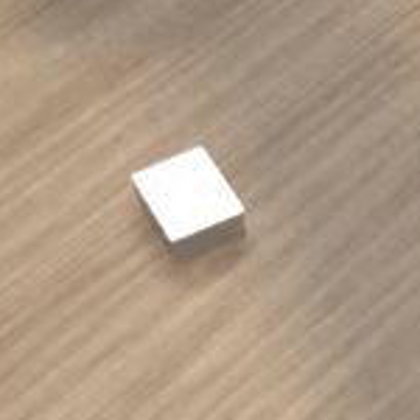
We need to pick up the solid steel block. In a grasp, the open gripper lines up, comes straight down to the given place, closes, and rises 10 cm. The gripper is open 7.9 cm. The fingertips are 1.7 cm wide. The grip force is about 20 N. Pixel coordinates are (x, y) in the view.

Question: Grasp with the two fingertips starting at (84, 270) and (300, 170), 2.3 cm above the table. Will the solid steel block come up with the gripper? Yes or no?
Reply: No
